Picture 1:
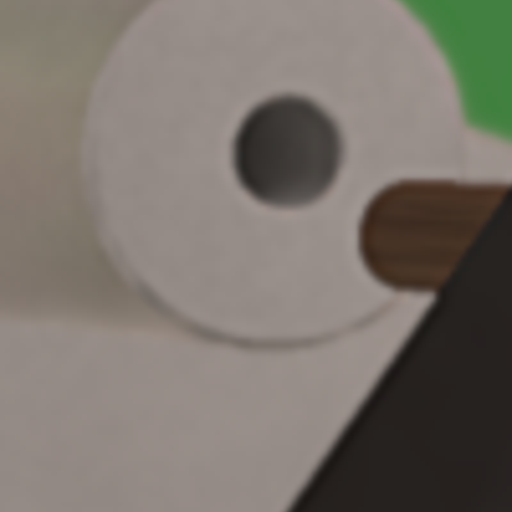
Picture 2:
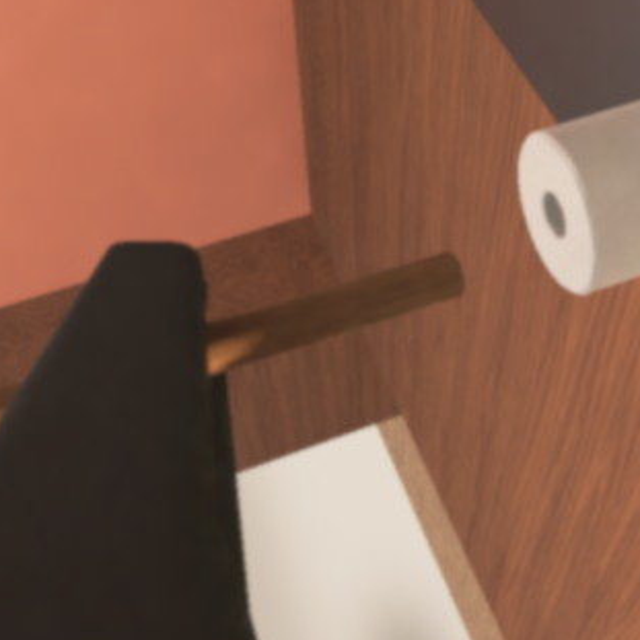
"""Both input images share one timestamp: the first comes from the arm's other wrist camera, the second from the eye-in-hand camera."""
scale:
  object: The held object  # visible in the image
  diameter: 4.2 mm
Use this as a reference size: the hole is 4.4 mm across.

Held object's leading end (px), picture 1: [407, 235]
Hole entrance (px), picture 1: [289, 153]
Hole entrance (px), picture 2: [553, 215]
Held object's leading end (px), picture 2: [456, 273]
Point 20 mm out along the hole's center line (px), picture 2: [348, 281]
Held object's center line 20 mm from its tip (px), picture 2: [234, 341]
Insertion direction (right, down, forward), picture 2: [0.92, -0.31, 0.24]
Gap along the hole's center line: 11.1 mm
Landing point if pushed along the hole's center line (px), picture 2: [569, 236]
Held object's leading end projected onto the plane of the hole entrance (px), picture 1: [256, 225]
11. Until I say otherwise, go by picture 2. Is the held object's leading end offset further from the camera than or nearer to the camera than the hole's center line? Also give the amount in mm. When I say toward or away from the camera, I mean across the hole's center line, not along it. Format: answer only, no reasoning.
Nearer, 2.1 mm
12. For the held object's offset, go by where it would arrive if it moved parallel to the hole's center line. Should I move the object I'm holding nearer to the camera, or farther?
I should move it farther.
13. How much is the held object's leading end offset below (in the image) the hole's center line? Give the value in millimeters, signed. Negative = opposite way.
2.2
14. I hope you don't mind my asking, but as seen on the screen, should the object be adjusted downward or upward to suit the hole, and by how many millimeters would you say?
Upward, 2.2 mm
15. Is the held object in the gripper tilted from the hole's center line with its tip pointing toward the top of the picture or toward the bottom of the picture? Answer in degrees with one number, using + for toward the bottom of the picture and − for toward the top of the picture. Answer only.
1
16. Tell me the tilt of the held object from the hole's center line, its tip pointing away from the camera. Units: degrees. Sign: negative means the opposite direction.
1
